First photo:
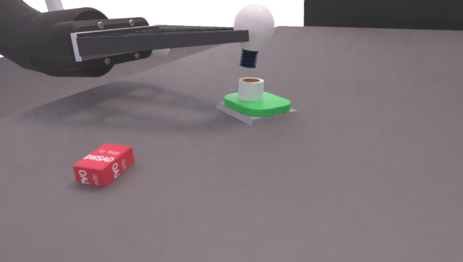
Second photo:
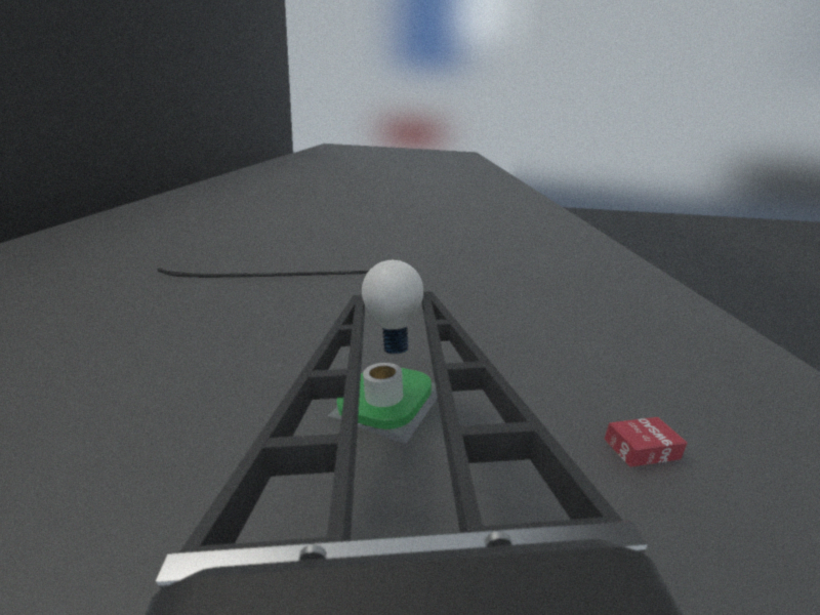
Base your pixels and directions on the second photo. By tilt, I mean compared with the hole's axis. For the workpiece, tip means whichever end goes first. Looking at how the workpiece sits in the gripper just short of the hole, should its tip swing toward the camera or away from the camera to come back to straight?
Its tip should swing 7° away from the camera.

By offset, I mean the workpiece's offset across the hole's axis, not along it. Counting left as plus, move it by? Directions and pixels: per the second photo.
7 mm

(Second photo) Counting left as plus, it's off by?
-7 mm
